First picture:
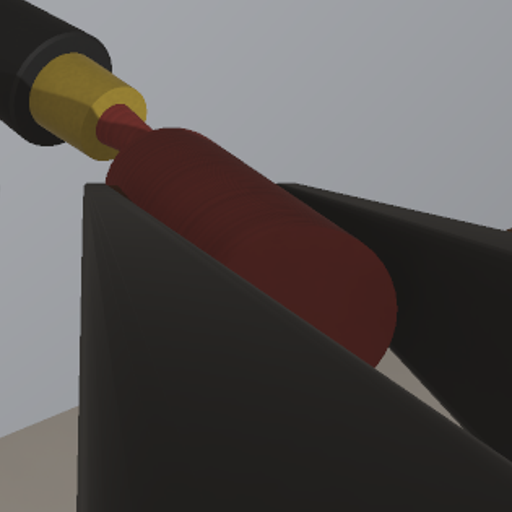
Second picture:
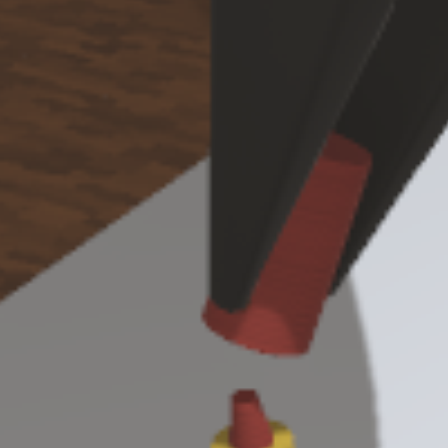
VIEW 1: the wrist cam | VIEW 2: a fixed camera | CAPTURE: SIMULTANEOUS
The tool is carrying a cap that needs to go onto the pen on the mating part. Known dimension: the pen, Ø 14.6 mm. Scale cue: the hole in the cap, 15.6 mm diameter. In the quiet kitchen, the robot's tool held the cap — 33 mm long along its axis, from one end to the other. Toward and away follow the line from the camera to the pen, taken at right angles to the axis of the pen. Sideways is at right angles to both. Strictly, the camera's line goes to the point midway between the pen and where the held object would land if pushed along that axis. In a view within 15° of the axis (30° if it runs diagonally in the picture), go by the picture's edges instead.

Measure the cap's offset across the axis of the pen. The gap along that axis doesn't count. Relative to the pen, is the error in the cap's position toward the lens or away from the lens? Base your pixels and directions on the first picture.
Toward the lens
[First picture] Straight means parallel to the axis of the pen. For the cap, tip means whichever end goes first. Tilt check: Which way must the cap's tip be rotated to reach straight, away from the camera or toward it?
The tip must be rotated 27° toward the camera.
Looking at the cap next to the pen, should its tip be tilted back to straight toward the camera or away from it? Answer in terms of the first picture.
Its tip should be tilted back toward the camera.
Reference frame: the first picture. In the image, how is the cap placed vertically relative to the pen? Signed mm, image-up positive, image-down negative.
-3.5 mm
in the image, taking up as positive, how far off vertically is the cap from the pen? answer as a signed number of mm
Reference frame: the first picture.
-3.5 mm
